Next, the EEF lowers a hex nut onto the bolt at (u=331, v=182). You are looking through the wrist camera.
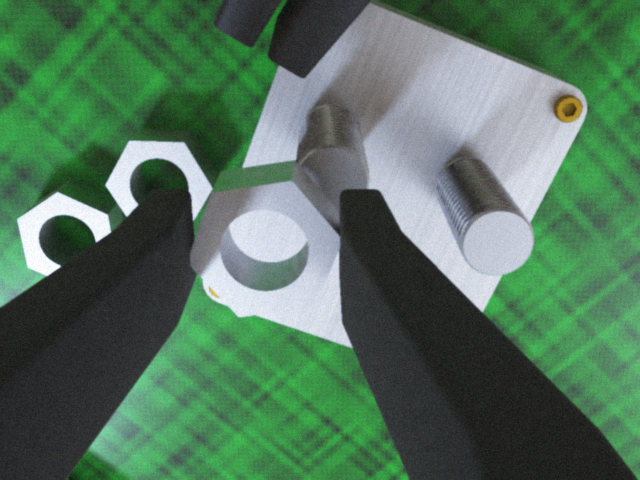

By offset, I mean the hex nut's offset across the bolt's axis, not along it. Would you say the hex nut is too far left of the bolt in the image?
Yes

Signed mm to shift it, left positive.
-11.9 mm

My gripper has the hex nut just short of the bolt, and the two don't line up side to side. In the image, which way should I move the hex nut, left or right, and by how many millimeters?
Right, 11.9 mm

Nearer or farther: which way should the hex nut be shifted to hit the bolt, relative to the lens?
Nearer

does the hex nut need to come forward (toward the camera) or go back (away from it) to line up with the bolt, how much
forward, 8.9 mm
